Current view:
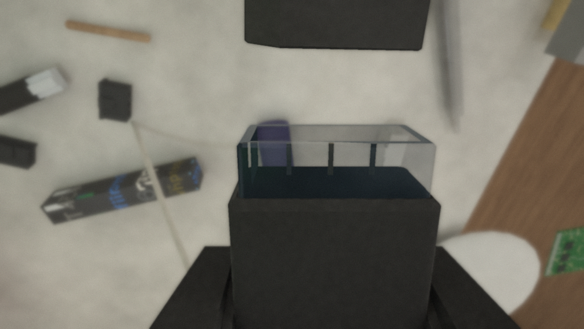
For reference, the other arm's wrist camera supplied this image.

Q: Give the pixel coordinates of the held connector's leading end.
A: (336, 47)

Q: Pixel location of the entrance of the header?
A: (331, 132)

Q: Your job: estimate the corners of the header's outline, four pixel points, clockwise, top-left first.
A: (257, 125), (399, 125), (421, 141), (250, 141)

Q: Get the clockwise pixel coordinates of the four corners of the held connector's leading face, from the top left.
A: (244, 43), (375, 46), (421, 51), (279, 48)

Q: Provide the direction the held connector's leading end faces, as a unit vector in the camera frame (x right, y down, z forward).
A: [-0.05, 0.93, 0.35]

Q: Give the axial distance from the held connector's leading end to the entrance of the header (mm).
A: 11.3 mm

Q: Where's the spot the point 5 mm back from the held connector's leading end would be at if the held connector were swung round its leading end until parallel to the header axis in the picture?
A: (338, 3)

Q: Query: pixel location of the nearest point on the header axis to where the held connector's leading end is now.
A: (334, 47)

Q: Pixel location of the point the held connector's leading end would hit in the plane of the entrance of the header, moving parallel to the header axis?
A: (333, 137)

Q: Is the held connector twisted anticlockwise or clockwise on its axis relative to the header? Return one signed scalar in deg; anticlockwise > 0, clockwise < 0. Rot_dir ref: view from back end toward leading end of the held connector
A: 31

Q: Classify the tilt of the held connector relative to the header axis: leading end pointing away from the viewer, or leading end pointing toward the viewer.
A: away

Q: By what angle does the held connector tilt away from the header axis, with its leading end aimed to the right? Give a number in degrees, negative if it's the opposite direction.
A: -3

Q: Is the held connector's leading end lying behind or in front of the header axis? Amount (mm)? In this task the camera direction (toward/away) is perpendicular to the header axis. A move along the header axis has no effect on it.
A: in front, 2.5 mm
